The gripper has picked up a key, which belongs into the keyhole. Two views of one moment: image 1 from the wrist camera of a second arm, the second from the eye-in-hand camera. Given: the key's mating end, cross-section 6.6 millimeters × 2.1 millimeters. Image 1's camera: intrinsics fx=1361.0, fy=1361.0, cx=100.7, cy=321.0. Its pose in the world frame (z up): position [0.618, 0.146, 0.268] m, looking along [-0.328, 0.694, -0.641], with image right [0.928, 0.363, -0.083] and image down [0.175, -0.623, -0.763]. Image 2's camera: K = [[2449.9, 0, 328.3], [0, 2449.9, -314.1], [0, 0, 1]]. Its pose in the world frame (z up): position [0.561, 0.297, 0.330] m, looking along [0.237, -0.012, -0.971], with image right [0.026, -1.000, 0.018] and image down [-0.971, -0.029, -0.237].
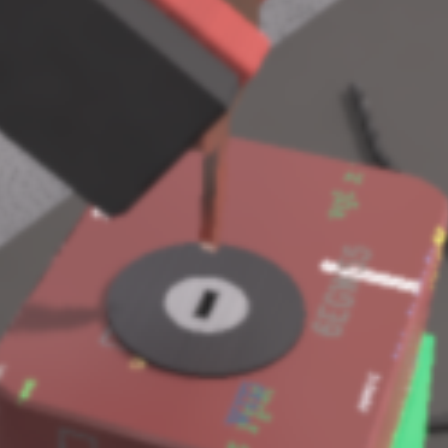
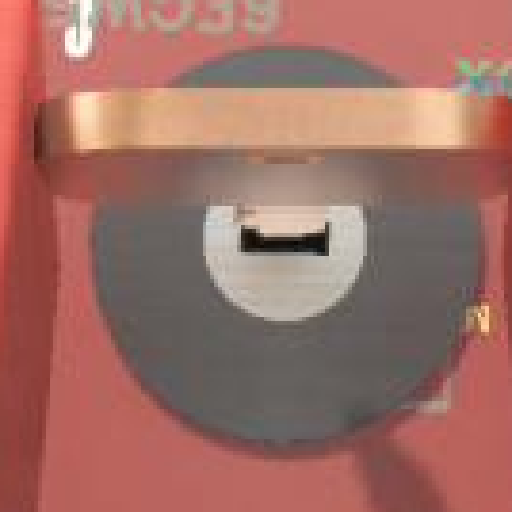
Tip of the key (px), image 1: [211, 246]
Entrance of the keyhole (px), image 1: [206, 304]
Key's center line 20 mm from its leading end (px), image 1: [218, 132]
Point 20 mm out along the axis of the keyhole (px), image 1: [213, 198]
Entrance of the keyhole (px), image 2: [284, 237]
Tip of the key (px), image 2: [277, 221]
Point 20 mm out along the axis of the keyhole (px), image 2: [285, 205]
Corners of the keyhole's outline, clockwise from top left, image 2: [240, 220], [329, 222], [329, 255], [239, 253]
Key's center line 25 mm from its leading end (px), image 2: [280, 177]
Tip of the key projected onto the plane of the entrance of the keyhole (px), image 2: [277, 237]
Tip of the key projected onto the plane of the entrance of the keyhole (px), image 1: [207, 302]

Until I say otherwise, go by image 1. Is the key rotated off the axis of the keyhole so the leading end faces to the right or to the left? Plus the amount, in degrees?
0.5° right

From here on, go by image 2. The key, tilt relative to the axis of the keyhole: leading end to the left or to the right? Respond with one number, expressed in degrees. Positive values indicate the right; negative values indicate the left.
-0.4
